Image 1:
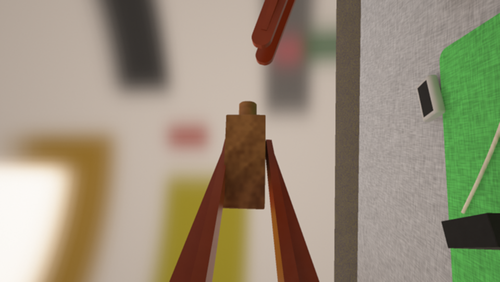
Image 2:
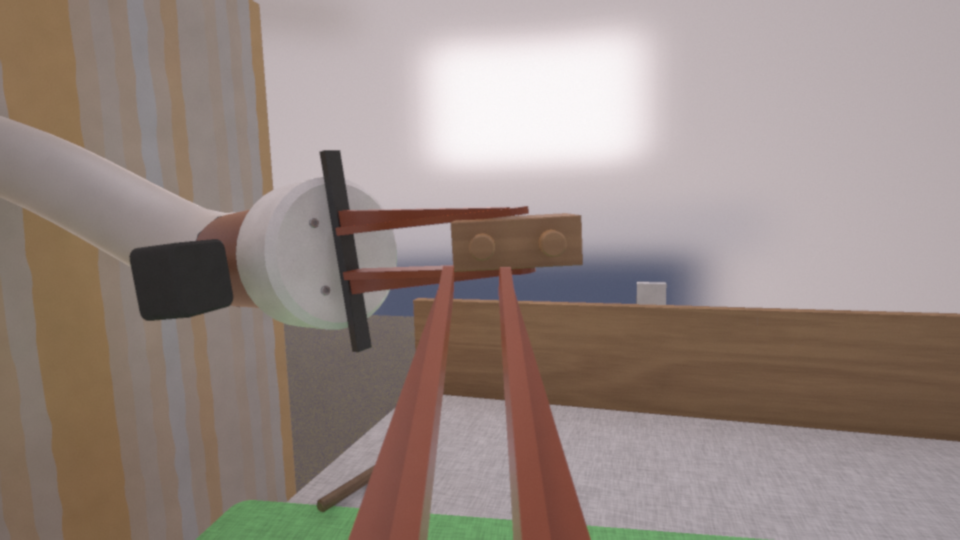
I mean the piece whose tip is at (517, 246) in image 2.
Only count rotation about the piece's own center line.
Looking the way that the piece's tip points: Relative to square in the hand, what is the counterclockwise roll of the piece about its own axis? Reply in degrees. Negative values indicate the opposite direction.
4
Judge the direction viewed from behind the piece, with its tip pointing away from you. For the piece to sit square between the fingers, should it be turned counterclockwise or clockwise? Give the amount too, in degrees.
4° clockwise
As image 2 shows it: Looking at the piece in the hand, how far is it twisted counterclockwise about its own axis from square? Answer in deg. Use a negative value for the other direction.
-4
